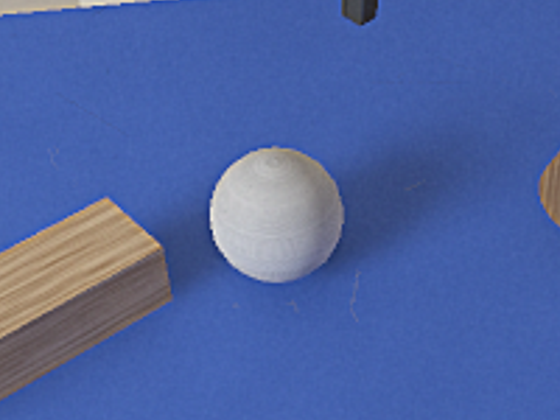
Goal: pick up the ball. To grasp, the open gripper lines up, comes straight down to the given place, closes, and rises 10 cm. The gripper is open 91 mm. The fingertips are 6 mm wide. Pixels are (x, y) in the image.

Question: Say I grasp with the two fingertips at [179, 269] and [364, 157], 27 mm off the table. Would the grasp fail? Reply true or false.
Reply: false
